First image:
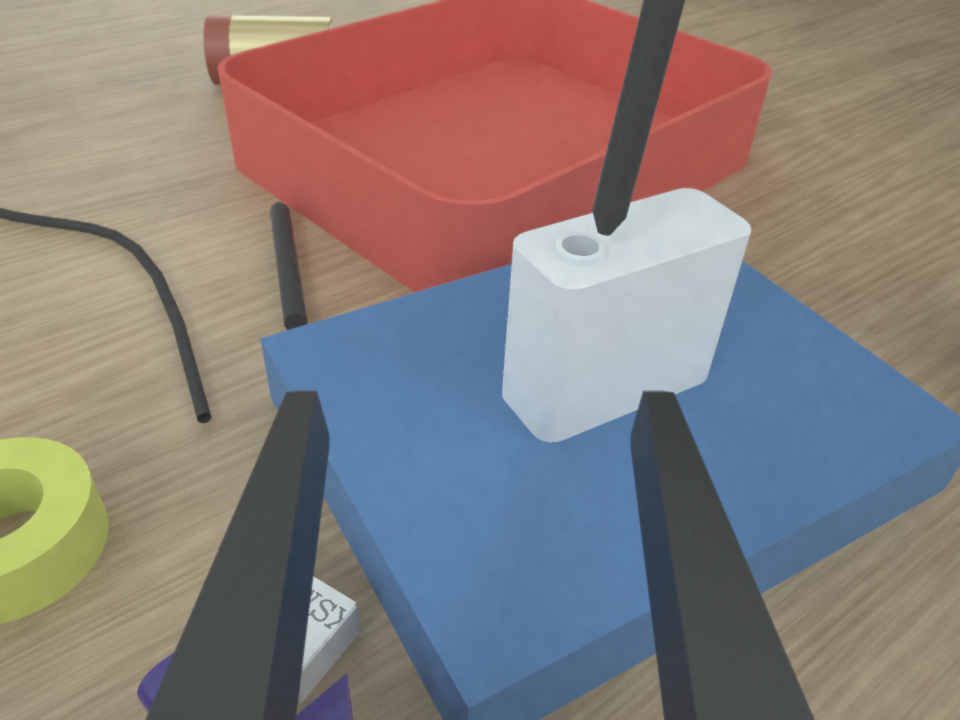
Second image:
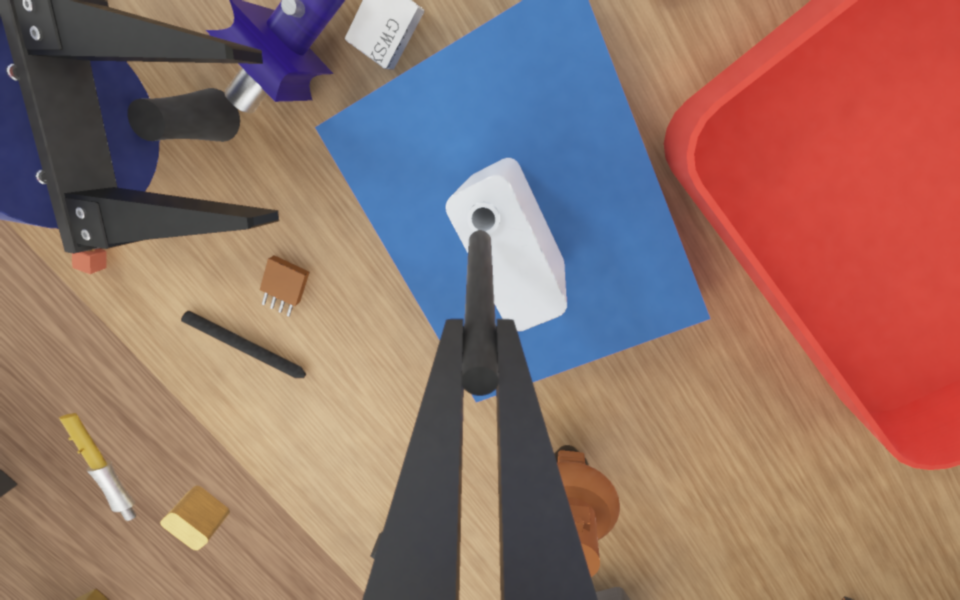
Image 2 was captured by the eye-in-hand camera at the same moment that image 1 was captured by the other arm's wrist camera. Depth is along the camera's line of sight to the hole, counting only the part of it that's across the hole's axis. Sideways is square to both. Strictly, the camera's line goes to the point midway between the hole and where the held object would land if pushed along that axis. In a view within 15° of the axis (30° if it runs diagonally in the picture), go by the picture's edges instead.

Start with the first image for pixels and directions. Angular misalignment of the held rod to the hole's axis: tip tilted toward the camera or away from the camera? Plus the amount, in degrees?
Toward, 9 degrees
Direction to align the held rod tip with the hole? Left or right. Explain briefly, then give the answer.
Tip at [604, 232], hole at [580, 245]
Gap along the axis ≈ 3.8 mm
Pushed straight in, it lands at [601, 247]
Its miss has a component of 21.5 px right
Scale that way ≈ 4.52 px/mm
Offset = 21.5 / 4.52 = 4.8 mm
Final answer: Left
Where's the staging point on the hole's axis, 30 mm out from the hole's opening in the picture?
[598, 117]
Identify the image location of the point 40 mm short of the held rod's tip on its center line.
[653, 42]
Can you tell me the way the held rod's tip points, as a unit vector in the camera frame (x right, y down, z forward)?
[-0.15, 0.83, 0.53]
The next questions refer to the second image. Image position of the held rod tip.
[479, 235]
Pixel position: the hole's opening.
[483, 219]
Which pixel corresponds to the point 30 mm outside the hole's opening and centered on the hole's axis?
[469, 243]
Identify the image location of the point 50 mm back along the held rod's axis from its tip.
[479, 312]
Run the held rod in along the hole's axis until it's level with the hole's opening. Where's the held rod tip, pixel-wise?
[481, 232]
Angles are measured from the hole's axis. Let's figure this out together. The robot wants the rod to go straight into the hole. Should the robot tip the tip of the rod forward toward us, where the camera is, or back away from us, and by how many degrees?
Back away from us, 3 degrees.
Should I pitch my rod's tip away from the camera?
Yes.
